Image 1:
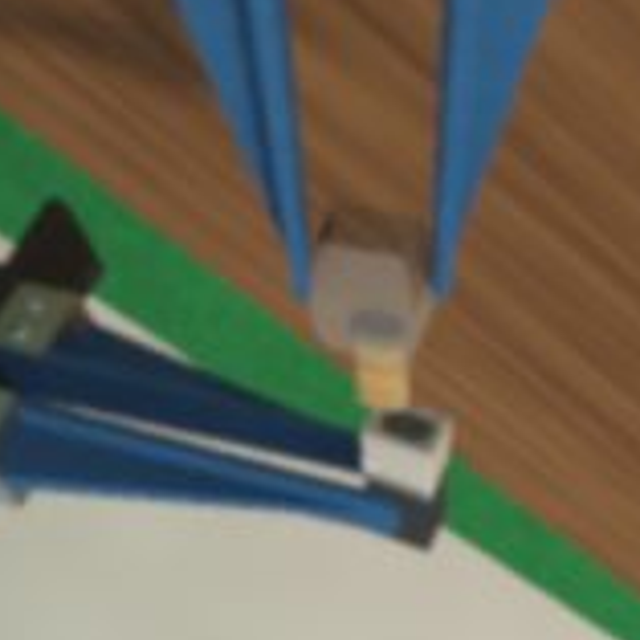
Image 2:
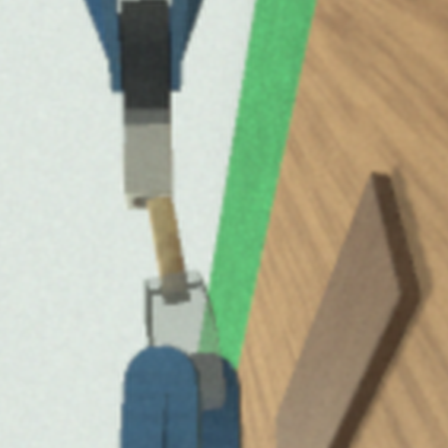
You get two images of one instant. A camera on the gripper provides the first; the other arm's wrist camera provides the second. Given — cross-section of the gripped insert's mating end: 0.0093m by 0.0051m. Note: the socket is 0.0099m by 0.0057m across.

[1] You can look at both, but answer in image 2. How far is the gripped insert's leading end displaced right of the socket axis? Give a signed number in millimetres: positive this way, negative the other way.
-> 2.4
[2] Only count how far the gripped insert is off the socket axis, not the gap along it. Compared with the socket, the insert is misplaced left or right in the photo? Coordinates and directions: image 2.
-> Right
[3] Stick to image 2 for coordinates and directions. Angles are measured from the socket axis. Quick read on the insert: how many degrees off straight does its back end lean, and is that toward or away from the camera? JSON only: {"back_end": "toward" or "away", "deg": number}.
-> {"back_end": "toward", "deg": 6}
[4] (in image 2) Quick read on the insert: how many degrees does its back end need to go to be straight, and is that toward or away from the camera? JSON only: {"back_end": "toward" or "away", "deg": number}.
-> {"back_end": "away", "deg": 6}
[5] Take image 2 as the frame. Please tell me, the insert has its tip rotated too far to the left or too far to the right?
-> Too far to the left.
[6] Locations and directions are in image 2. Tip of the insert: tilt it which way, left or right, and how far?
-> 8° to the right
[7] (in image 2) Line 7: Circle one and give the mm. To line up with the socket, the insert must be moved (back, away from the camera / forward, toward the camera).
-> Back, away from the camera, 5.3 mm
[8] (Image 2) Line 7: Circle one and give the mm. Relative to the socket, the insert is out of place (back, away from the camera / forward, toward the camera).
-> Forward, toward the camera, 5.3 mm
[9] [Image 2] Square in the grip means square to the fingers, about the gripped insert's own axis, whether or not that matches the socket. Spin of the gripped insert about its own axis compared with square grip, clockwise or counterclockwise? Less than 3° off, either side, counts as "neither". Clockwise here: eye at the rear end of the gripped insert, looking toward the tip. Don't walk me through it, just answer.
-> Clockwise
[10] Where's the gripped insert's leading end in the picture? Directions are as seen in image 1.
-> [383, 397]
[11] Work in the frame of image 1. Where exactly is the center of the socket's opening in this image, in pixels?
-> [406, 423]
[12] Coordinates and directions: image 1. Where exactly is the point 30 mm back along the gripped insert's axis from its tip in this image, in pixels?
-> [371, 272]
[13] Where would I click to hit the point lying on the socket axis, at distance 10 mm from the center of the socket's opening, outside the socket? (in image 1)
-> [406, 393]
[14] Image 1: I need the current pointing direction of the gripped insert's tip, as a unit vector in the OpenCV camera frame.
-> [0.04, 0.58, 0.81]
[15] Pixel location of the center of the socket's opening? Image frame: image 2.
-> [148, 202]
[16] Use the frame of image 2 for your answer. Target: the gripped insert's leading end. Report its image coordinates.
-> [160, 204]
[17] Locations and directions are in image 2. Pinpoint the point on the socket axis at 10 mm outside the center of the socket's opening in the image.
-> [149, 251]
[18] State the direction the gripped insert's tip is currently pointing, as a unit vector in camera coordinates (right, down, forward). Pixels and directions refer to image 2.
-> [-0.16, -0.94, 0.31]
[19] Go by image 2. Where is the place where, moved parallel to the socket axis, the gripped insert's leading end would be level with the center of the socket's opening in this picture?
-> [160, 195]
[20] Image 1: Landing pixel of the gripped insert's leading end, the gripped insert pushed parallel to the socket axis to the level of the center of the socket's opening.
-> [383, 403]
